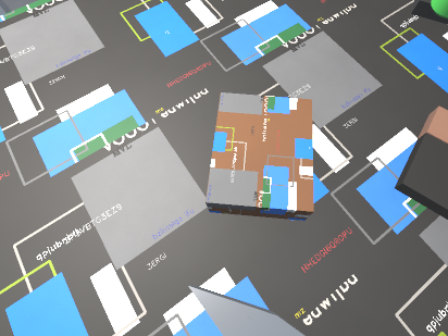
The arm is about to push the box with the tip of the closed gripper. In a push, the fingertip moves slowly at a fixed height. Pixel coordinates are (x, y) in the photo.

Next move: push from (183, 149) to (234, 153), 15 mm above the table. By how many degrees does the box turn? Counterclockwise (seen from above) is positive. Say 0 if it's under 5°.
0
